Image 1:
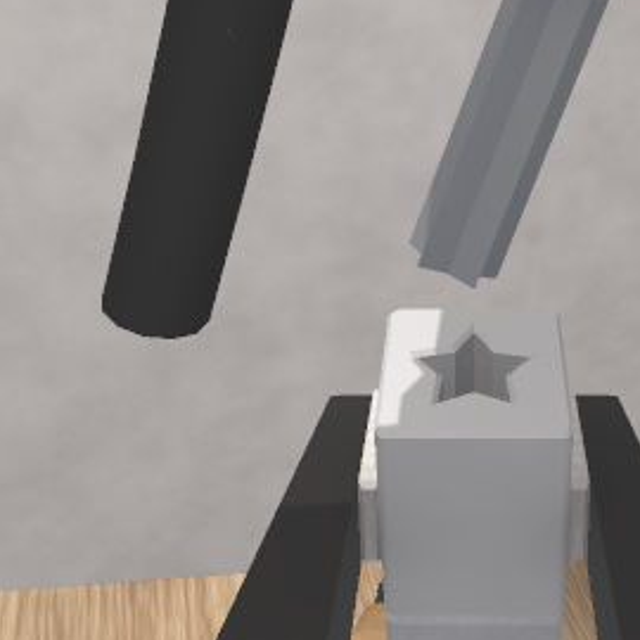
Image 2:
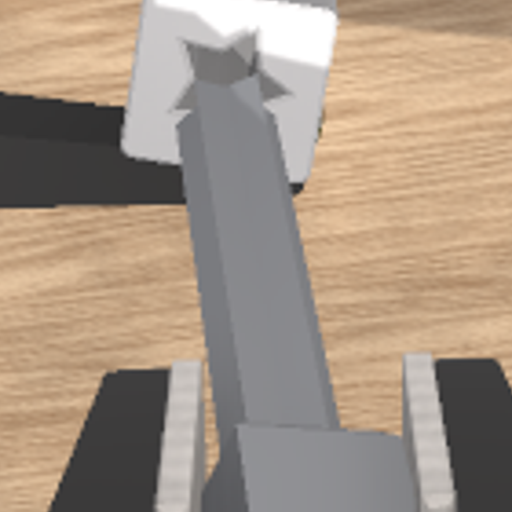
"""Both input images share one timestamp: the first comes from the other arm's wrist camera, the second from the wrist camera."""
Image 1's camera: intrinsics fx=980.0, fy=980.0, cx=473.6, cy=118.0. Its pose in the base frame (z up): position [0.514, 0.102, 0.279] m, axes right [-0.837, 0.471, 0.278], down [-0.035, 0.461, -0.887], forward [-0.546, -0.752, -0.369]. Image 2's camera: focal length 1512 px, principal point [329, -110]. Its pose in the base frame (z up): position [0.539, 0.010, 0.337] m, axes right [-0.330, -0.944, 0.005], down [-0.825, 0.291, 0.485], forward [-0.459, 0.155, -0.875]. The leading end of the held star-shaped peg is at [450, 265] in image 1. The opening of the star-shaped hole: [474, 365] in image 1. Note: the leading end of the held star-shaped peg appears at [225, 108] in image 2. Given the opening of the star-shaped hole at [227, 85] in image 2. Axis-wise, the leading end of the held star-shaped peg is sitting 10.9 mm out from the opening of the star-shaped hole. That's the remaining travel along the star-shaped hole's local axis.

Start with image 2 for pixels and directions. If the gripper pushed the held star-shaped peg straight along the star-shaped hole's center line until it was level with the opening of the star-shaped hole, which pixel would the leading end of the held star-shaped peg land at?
[233, 65]
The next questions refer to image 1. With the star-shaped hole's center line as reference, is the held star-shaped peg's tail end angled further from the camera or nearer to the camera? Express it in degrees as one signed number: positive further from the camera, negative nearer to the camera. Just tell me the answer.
14.4
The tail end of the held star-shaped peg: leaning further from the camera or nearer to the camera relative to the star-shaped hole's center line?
Further
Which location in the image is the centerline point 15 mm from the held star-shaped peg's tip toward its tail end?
[513, 107]
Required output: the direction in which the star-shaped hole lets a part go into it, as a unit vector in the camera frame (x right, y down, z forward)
[0.00, 0.90, 0.43]
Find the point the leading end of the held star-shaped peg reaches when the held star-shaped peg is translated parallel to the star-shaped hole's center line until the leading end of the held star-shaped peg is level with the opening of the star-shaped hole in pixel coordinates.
[452, 364]
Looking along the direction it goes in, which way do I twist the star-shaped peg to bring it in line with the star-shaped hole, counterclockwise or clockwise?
Twist it 8.6° counterclockwise.
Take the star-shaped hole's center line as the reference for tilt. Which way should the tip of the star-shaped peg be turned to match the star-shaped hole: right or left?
Right
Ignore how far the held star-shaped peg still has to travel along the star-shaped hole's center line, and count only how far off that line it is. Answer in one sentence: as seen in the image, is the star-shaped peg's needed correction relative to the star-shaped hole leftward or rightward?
Its needed correction is rightward.
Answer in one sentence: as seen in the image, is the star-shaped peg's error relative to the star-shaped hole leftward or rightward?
Its error is leftward.
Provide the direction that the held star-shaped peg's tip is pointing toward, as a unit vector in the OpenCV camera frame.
[-0.35, 0.92, 0.18]
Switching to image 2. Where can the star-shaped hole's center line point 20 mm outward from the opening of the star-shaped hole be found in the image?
[211, 174]
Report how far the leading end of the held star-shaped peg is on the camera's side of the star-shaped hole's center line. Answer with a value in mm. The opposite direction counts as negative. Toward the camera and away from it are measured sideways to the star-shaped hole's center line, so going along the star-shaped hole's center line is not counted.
2.0
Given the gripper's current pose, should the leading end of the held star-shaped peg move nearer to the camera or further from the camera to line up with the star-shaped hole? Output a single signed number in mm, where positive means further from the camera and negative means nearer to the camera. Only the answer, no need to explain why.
2.0
